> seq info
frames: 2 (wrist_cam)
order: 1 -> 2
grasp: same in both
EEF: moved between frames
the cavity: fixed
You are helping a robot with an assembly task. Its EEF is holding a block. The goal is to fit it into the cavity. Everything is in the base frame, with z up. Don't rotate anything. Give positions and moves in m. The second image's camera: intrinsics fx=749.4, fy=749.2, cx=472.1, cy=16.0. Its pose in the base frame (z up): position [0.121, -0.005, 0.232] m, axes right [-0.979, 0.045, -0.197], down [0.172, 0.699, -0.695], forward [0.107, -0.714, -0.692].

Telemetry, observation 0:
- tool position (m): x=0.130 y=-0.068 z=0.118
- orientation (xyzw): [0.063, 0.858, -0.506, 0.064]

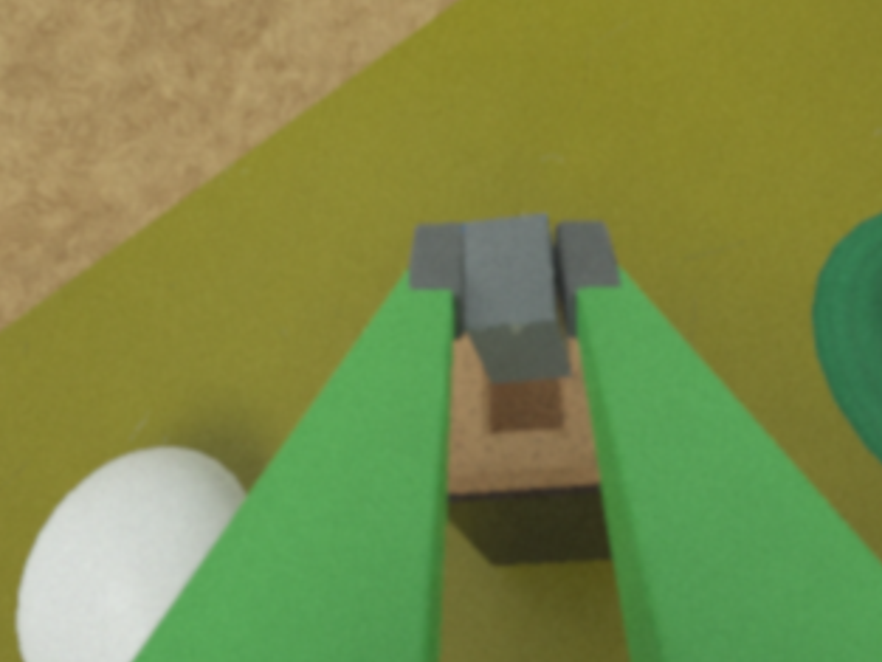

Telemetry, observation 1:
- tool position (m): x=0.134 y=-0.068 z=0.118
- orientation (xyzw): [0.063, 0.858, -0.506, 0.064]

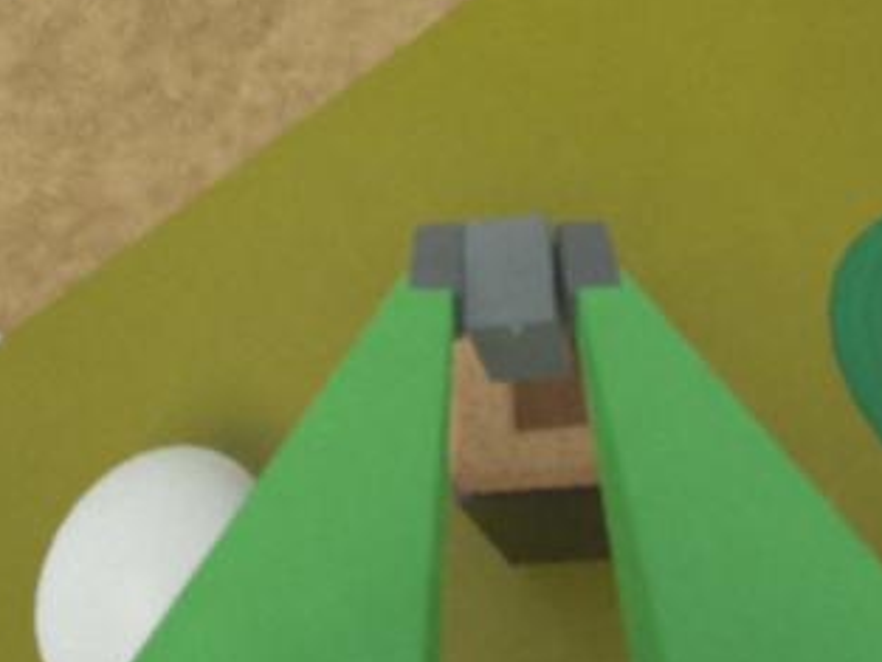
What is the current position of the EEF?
x=0.134 y=-0.068 z=0.118
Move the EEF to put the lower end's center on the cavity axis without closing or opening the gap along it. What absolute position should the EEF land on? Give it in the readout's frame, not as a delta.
x=0.134 y=-0.068 z=0.118
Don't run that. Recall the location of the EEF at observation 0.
x=0.130 y=-0.068 z=0.118
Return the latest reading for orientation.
[0.063, 0.858, -0.506, 0.064]
